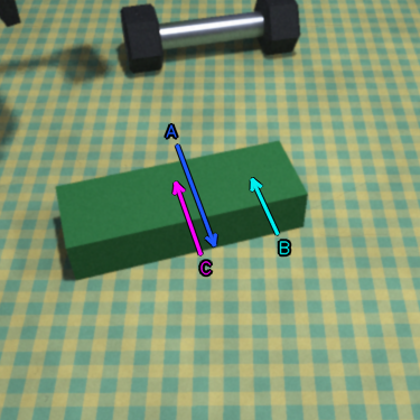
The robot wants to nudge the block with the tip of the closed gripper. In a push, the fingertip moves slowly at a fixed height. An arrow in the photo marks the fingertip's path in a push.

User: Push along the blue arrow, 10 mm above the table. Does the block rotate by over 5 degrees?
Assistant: Yes
